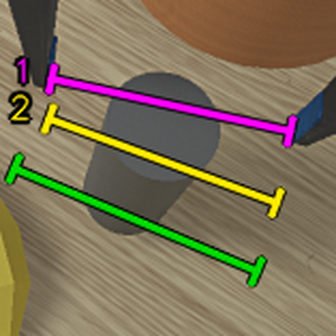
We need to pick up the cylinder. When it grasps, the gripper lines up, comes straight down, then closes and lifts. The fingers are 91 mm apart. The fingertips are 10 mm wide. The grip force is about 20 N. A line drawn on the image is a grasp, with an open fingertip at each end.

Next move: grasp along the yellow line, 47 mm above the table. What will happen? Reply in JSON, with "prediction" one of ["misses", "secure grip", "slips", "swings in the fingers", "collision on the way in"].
{"prediction": "secure grip"}
